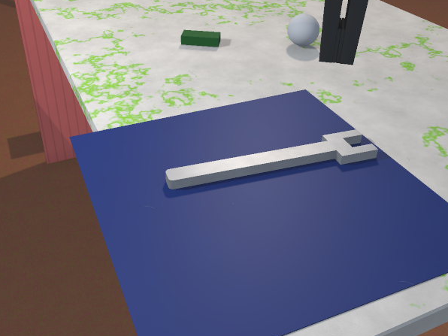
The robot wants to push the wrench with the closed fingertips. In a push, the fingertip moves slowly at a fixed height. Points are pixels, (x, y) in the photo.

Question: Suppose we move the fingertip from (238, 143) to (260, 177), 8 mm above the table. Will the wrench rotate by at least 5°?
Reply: Yes.
